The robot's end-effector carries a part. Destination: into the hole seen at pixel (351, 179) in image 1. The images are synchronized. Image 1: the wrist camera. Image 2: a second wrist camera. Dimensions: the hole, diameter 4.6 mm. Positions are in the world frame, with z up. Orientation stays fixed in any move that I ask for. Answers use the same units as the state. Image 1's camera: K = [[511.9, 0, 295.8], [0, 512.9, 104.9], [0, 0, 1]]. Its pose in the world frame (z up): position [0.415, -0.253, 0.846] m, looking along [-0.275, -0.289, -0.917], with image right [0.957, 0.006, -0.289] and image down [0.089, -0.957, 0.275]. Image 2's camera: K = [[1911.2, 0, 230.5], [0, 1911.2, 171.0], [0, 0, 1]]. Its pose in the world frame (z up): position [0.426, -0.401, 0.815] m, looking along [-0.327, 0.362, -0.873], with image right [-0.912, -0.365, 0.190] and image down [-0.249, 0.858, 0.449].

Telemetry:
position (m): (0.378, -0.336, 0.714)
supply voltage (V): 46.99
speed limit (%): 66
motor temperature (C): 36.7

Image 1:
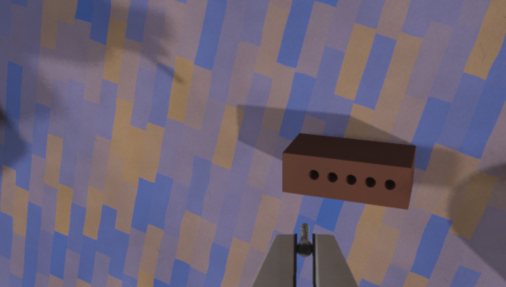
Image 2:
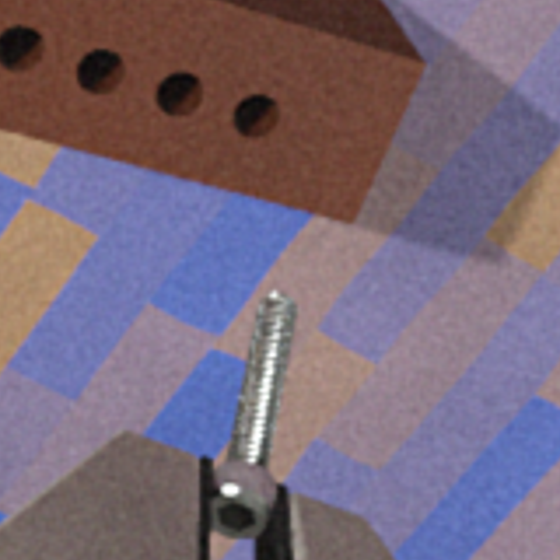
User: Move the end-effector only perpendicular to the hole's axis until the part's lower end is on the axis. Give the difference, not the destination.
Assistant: (0.008, 0.001, 0.000)
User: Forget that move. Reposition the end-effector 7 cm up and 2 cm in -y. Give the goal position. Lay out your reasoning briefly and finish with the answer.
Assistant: Now at (0.378, -0.336, 0.714)
Move by (0.000, -0.020, 0.070)
x: 0.378 + 0.000 = 0.378
y: -0.336 - 0.020 = -0.356
z: 0.714 + 0.070 = 0.784
Answer: (0.378, -0.356, 0.784)
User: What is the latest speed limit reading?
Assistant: 66%
